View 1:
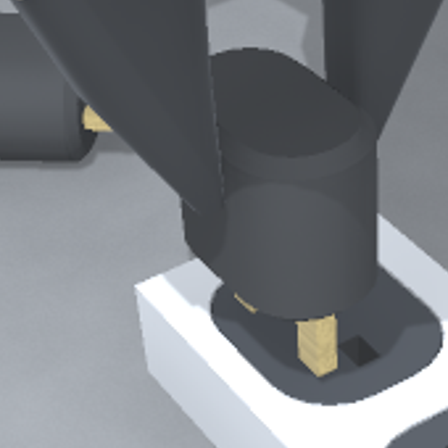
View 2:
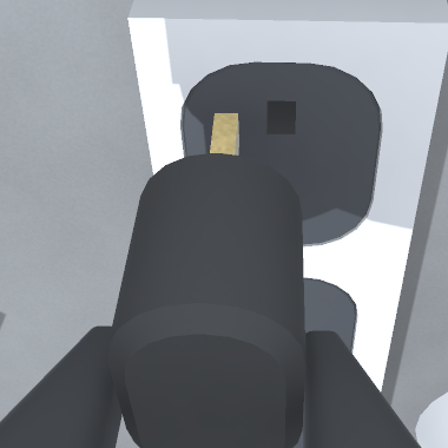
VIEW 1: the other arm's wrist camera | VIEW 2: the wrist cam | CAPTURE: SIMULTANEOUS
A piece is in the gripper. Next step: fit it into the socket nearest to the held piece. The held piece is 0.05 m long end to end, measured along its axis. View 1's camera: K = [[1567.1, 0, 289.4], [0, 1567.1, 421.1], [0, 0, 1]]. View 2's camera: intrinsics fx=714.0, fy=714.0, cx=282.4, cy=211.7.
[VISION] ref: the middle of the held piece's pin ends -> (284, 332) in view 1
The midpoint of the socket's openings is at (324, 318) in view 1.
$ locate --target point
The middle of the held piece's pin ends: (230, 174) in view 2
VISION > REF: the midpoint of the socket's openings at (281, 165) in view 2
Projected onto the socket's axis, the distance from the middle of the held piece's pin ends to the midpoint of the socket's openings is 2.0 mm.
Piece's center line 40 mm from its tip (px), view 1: (272, 149)
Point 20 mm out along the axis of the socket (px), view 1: (321, 234)
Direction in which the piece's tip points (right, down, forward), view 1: [0.05, 0.72, 0.69]
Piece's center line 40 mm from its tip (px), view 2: (214, 355)
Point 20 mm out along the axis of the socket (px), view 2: (278, 245)
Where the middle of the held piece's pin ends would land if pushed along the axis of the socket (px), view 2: (230, 167)
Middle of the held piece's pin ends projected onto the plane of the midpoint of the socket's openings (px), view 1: (285, 340)
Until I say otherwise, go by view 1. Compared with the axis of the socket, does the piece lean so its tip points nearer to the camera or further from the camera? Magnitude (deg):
Nearer, 2 degrees
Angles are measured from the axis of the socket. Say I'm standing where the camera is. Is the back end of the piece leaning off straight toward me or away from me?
Away
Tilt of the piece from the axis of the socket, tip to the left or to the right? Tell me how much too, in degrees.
0 degrees
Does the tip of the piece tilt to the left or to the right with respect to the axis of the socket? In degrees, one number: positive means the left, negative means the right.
0
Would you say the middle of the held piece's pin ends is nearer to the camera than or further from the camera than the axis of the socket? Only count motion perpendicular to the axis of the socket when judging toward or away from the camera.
Nearer
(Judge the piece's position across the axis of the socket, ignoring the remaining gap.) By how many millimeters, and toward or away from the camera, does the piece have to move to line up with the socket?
5.5 mm away from the camera.
